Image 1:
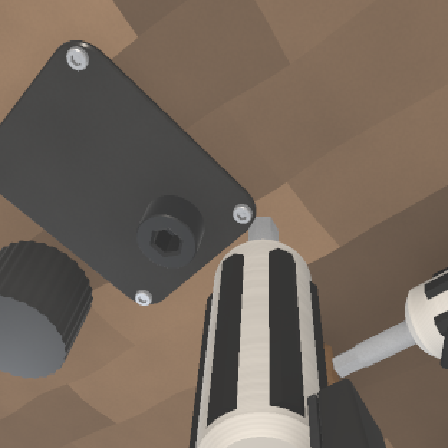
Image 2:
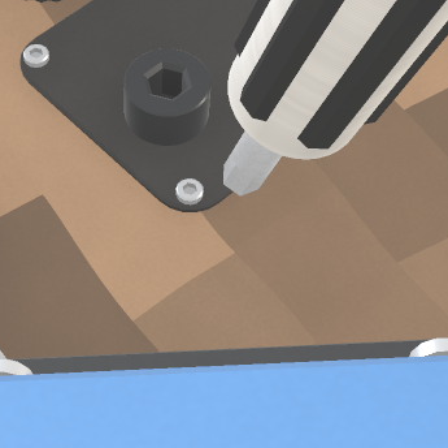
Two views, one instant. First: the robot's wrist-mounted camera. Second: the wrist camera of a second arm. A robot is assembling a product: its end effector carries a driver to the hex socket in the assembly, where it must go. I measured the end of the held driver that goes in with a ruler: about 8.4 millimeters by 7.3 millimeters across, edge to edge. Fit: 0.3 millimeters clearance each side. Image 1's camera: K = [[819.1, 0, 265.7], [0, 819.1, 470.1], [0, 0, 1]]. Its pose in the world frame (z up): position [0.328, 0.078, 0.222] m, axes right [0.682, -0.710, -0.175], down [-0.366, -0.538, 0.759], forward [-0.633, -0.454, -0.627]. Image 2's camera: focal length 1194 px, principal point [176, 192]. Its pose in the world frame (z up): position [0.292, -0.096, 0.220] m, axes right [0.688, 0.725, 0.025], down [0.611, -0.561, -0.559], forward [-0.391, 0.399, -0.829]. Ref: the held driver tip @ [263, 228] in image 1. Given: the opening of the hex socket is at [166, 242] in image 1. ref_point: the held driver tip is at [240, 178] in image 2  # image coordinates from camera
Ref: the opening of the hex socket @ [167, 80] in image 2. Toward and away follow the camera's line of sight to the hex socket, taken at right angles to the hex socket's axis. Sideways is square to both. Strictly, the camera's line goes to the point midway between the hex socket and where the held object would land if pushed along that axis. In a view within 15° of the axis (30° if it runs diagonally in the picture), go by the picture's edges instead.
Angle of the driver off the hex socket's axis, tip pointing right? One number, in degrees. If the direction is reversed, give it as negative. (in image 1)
-5
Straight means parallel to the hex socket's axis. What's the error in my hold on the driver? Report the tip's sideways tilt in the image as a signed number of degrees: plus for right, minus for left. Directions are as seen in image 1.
-5°
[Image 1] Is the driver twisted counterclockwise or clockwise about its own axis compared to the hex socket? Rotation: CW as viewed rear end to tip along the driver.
clockwise
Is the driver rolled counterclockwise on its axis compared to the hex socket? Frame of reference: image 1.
no
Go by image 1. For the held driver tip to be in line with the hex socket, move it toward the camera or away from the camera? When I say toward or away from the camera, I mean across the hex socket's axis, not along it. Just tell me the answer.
away
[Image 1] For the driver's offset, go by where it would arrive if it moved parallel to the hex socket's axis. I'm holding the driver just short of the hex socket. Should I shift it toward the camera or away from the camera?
I should shift it away from the camera.
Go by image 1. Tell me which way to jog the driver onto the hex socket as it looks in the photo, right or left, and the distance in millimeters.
Left, 25.2 millimeters
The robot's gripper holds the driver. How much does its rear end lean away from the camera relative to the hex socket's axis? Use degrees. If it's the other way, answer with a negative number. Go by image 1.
-14
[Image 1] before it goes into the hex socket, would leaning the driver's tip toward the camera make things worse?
no
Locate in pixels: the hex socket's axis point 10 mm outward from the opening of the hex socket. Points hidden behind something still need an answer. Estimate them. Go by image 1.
[158, 262]
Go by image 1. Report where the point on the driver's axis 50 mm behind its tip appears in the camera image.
[262, 312]
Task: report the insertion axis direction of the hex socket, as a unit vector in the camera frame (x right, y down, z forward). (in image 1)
[0.17, -0.76, 0.63]
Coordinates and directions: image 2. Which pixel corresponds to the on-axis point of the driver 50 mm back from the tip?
[322, 55]
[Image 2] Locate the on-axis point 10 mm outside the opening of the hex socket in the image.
[168, 51]
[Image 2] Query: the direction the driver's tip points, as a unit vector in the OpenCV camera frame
[-0.22, 0.39, 0.90]
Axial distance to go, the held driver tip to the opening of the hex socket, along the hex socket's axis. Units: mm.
10.7 mm
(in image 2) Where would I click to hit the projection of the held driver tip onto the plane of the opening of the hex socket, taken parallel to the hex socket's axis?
[236, 207]
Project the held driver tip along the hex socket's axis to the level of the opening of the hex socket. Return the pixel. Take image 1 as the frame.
[269, 207]
